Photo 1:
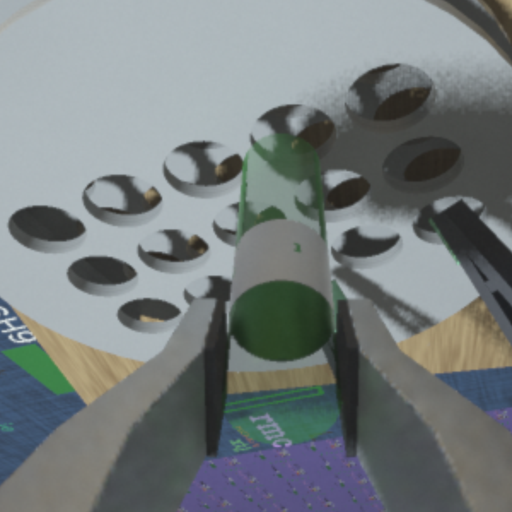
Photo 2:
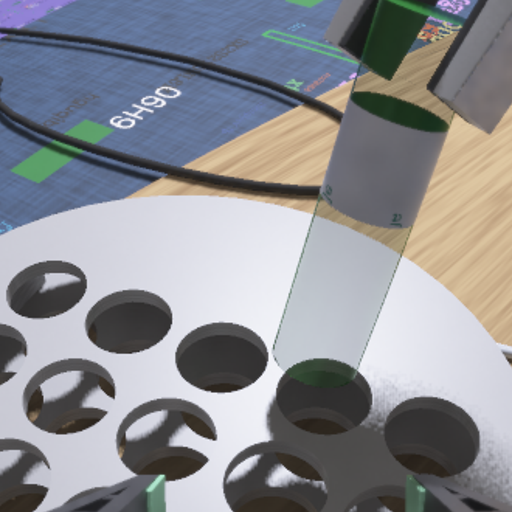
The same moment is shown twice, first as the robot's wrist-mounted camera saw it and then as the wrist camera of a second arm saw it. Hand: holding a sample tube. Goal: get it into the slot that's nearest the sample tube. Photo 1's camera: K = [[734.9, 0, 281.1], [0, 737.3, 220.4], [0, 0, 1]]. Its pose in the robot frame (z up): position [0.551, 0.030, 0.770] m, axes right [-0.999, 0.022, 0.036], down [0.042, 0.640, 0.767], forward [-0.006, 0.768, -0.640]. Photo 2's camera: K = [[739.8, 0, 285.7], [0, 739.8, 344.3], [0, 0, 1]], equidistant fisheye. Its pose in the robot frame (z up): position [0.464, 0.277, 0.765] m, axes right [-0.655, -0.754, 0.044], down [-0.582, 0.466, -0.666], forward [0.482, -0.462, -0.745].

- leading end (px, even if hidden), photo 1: [281, 166]
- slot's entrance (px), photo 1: [293, 137]
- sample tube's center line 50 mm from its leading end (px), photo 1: [281, 268]
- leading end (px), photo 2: [313, 362]
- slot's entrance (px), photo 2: [324, 395]
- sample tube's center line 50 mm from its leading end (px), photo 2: [373, 189]
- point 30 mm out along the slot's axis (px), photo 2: [334, 317]
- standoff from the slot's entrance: 10.9 mm
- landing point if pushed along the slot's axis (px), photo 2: [310, 388]
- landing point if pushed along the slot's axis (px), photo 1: [280, 140]

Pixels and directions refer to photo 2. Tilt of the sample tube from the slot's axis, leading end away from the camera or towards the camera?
towards

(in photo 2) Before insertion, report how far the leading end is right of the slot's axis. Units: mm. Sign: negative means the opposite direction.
-3.8

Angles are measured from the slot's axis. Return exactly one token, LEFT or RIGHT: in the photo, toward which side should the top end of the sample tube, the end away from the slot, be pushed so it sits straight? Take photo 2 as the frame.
LEFT

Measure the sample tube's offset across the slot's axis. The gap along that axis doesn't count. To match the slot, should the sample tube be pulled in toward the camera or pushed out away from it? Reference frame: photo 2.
Pulled in
